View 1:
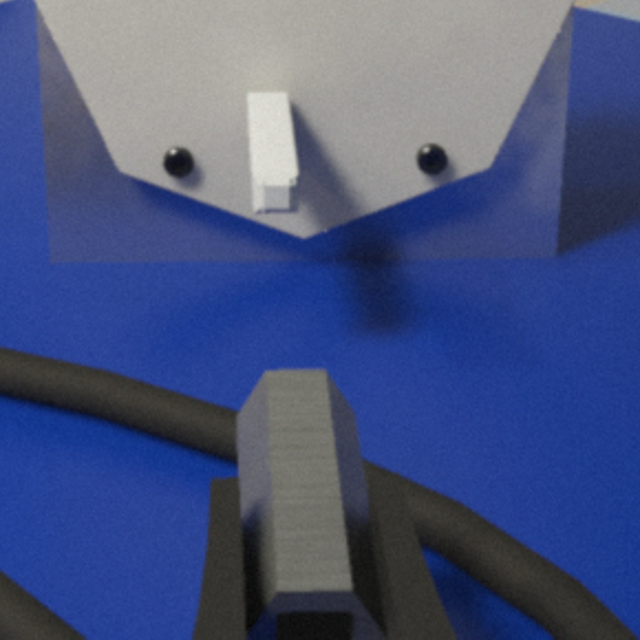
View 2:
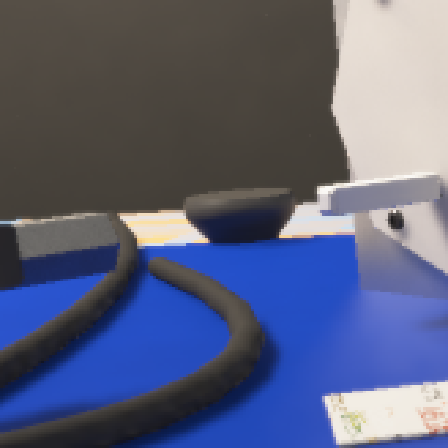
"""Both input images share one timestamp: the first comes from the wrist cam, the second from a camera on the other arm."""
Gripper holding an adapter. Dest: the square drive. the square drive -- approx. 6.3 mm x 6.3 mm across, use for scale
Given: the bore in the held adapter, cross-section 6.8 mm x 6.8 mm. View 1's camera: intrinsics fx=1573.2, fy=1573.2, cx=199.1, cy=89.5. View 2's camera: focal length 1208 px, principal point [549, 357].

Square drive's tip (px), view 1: [276, 196]
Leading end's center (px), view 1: [296, 412]
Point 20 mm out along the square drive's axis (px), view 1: [282, 262]
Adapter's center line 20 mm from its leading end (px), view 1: [305, 526]
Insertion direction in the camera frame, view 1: [0.01, -0.35, 0.94]
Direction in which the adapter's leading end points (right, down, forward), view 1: [0.01, -0.35, 0.94]
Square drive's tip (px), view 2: [323, 202]
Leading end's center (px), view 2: [104, 241]
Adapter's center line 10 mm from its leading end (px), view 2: [54, 249]
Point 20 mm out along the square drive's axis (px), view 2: [249, 213]
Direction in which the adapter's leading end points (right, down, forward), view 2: [0.66, -0.21, 0.72]
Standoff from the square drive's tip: 53.4 mm
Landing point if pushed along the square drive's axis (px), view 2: [324, 207]
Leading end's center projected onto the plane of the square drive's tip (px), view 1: [276, 204]
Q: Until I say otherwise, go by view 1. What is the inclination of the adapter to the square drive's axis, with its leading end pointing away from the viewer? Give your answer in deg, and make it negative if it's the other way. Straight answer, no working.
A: 0.1
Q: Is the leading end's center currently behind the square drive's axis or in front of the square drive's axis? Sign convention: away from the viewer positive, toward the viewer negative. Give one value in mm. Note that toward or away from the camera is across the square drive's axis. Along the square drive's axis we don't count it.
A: 1.2
